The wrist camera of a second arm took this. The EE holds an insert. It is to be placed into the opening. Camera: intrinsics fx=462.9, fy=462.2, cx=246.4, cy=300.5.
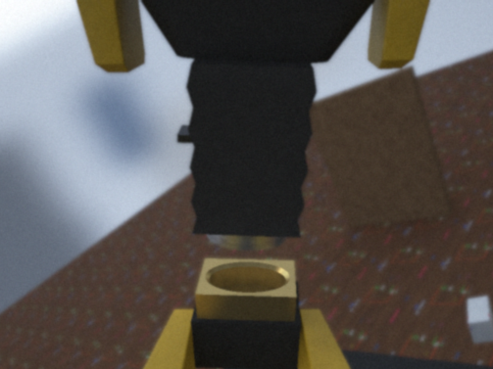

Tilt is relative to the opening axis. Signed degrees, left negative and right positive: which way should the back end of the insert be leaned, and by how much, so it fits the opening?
-2°
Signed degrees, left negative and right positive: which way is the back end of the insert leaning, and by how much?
+2°
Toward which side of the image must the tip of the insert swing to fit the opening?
Right
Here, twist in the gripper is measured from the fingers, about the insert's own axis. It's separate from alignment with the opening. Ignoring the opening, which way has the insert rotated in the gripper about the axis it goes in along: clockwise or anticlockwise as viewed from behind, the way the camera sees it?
anticlockwise
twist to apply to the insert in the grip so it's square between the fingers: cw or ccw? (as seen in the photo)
cw
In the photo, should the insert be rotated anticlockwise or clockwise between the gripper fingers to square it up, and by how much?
It should be rotated 2° clockwise between the fingers.
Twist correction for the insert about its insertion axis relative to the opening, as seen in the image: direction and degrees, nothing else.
clockwise 2°
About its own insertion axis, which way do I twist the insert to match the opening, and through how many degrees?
Clockwise, through 2 degrees.
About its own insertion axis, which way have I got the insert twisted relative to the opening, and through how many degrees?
Counterclockwise, through 2 degrees.
